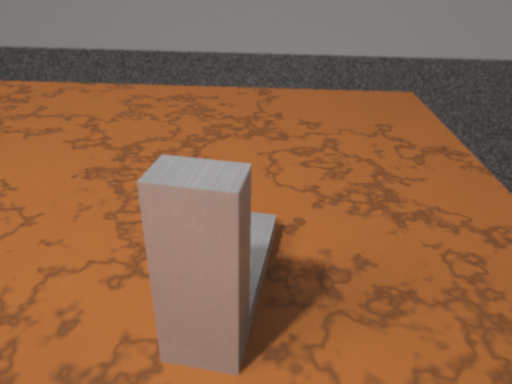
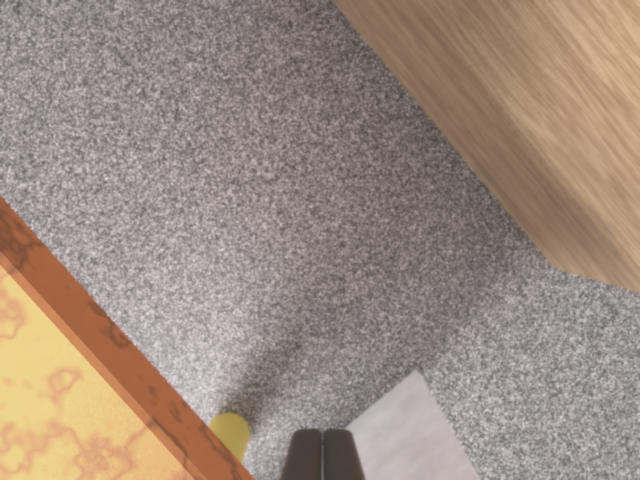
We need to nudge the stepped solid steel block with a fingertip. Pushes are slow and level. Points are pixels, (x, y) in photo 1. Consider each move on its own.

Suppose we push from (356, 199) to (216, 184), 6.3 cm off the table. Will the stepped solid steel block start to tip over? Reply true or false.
true

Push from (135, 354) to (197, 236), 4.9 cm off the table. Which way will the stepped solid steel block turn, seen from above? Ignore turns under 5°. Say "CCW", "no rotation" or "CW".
no rotation

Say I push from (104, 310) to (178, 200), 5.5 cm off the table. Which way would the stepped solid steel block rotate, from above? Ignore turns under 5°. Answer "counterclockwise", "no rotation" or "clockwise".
clockwise

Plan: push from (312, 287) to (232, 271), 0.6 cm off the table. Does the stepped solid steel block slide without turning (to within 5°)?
No

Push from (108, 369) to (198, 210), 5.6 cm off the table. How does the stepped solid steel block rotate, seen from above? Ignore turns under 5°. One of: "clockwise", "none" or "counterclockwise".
none

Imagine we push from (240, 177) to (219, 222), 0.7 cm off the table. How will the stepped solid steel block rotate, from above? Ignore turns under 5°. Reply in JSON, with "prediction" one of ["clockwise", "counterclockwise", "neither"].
{"prediction": "neither"}
